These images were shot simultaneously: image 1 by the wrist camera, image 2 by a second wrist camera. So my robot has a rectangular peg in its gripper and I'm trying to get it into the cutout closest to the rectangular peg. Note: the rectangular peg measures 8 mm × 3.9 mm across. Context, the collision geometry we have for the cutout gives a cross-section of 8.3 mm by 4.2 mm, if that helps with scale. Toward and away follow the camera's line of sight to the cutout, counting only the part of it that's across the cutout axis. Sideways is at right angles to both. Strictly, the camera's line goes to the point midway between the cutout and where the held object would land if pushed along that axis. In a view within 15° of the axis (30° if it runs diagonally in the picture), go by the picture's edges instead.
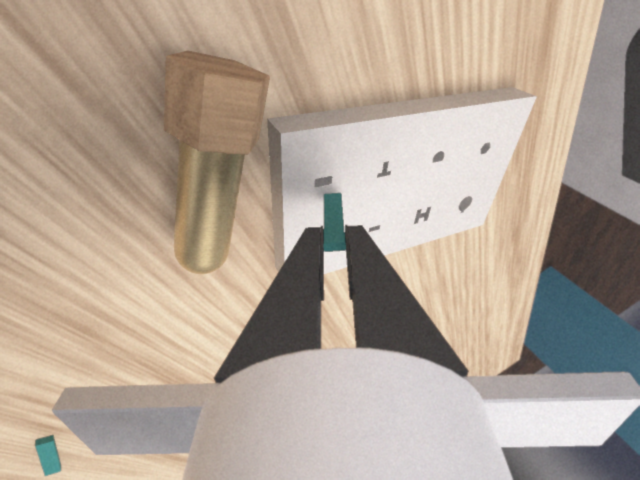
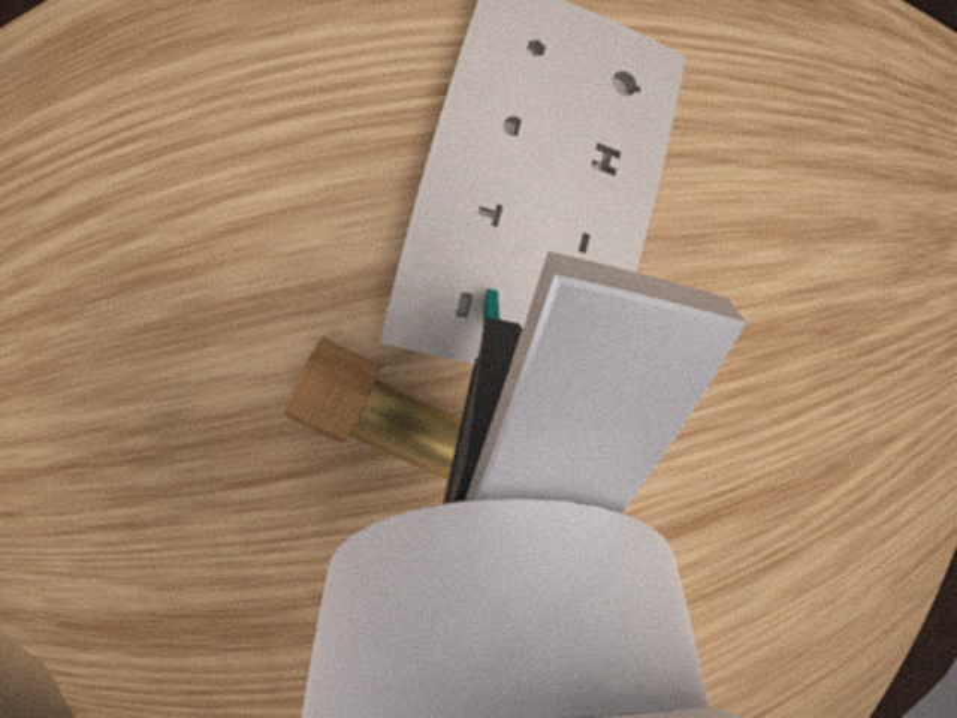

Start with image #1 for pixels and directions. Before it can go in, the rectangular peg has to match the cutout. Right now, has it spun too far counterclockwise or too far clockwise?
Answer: counterclockwise

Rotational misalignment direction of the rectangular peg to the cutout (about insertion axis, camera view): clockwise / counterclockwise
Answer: counterclockwise

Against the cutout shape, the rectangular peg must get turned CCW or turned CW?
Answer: CW

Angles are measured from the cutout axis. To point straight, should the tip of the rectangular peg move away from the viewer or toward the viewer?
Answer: toward

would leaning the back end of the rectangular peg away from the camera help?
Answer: yes

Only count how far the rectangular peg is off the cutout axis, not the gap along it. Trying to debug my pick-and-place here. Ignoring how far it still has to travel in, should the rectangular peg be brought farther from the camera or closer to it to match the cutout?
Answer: Closer

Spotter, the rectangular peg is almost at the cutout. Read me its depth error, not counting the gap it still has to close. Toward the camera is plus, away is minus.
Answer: -8.3 mm

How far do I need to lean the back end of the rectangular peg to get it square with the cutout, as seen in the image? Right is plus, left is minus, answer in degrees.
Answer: 19°

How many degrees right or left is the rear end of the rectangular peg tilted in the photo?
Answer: 19° left.

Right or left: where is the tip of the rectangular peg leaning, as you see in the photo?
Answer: right
